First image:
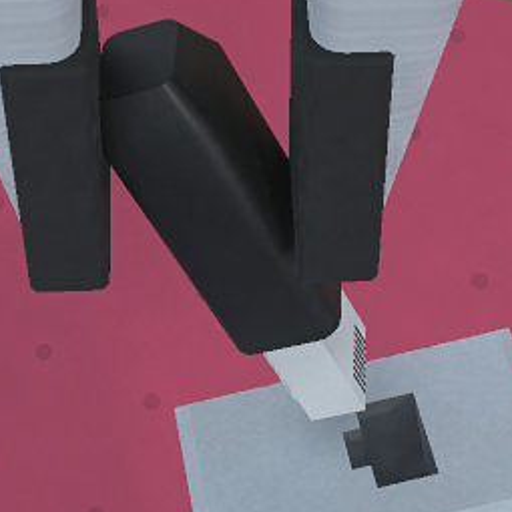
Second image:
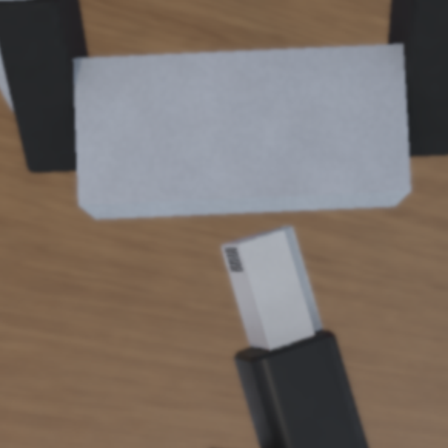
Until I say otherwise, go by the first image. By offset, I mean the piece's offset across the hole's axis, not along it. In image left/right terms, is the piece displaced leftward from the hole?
Yes
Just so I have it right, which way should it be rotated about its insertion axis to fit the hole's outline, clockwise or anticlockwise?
Anticlockwise
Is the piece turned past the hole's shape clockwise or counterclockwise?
clockwise
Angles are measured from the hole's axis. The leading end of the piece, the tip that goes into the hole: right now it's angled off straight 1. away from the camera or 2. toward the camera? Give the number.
1
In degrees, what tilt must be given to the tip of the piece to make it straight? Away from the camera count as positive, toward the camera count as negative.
-2°
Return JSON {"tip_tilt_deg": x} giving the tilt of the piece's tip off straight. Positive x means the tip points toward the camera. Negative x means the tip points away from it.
{"tip_tilt_deg": -2}
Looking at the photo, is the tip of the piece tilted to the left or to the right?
To the right.
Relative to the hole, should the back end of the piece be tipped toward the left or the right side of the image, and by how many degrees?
Toward the right side, 14 degrees
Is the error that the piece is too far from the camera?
Yes
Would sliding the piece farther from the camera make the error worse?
Yes
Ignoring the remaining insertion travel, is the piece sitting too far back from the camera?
Yes.
